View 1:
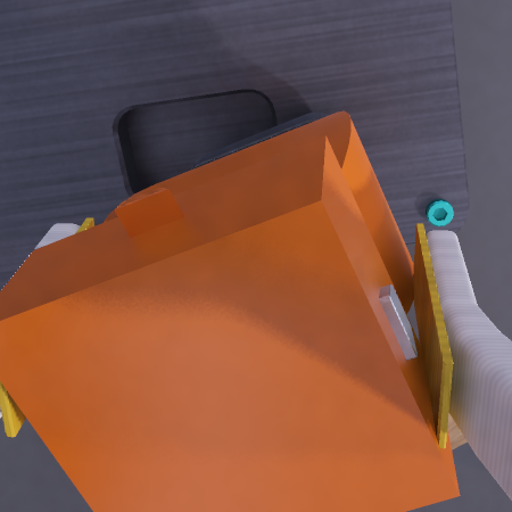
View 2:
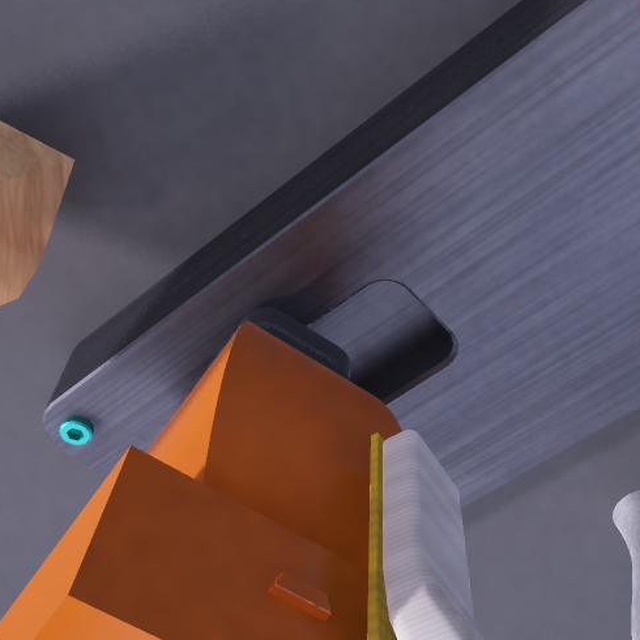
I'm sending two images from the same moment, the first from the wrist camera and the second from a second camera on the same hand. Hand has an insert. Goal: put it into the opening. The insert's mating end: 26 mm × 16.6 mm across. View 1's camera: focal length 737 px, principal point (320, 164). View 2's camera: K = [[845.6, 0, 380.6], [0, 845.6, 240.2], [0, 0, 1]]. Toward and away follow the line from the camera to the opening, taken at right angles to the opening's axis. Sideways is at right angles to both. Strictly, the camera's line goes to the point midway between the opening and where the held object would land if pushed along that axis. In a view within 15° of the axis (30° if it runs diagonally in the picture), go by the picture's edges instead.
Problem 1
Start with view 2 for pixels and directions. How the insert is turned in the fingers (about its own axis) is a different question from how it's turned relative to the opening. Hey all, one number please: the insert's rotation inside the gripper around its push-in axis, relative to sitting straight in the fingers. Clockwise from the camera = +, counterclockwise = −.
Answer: -23°
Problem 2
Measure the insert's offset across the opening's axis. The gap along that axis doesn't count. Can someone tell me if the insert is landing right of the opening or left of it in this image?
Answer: It's landing left of it.
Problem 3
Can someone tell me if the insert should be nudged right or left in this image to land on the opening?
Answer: It should be nudged right.
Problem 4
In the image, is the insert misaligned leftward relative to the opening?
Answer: Yes
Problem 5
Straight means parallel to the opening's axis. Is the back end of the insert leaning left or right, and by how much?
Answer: Left, 2°
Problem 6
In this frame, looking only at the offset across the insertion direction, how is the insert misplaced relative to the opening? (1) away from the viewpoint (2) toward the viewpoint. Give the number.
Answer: 1
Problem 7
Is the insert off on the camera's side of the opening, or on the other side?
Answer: the other side
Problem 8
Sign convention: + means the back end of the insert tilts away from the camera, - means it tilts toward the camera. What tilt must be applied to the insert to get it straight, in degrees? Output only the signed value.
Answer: +6
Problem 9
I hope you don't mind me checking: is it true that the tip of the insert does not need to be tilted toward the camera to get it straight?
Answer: No
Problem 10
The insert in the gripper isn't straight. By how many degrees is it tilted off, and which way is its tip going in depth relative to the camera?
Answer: 6°, tip away from the camera
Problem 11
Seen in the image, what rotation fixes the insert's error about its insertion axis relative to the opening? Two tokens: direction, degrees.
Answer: clockwise 15
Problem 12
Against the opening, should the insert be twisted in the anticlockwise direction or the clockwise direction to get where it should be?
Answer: clockwise
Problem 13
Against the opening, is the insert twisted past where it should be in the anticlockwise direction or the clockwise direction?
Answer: anticlockwise
